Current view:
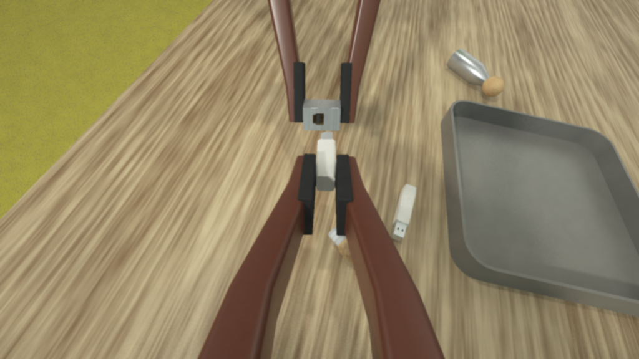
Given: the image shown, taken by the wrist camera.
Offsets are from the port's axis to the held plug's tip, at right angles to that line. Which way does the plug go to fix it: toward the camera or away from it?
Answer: Toward the camera, 4.8 mm.

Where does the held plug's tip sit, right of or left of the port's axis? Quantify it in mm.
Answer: right, 6.1 mm

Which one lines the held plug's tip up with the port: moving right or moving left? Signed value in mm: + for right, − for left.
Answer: -6.1
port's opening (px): (318, 119)
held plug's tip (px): (326, 137)
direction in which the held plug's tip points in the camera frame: [0.04, -0.59, 0.81]
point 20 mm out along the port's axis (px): (317, 131)
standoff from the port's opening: 17.4 mm
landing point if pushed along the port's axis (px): (326, 126)
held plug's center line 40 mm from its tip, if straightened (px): (325, 169)
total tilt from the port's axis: 3°
